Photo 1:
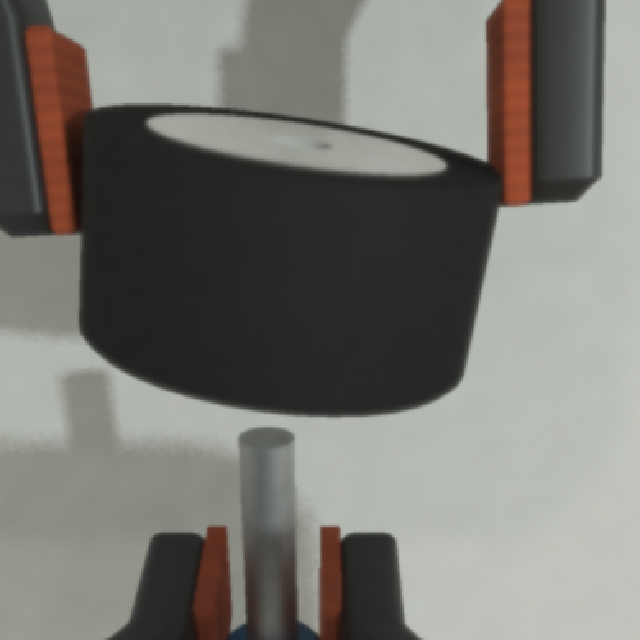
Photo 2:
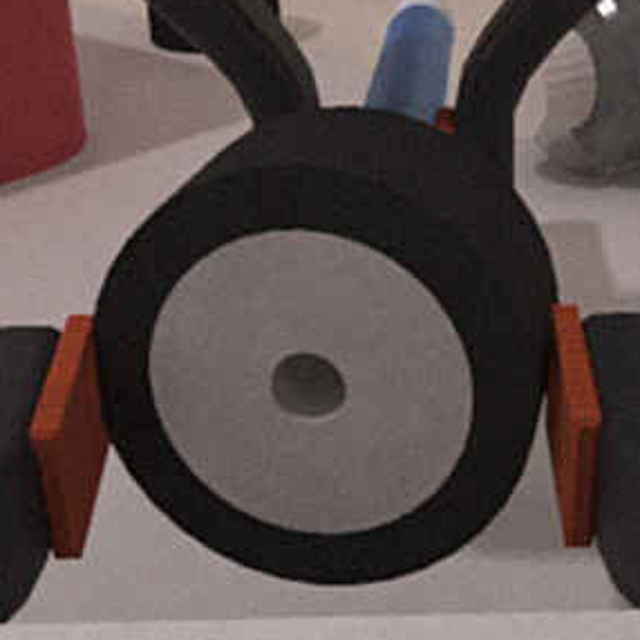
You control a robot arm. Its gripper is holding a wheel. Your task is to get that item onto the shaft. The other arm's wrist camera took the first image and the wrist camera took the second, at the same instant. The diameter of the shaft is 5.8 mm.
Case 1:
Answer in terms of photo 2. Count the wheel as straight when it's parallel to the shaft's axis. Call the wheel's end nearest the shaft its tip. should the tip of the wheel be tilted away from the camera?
yes
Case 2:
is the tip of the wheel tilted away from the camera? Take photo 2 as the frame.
no
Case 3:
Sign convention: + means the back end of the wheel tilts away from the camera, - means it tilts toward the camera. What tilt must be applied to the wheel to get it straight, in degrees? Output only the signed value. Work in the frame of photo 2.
-2
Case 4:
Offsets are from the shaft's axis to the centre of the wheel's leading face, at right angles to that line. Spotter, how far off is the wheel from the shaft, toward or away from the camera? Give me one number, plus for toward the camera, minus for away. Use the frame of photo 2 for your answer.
-2 mm
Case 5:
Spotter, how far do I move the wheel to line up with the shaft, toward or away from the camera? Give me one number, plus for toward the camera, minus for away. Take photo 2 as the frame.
+2 mm
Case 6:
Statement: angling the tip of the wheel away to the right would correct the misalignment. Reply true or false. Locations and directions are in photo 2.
false
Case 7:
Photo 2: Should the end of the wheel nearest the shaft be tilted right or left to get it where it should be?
left
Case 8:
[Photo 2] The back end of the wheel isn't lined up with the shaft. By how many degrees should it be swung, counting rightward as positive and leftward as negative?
+8°
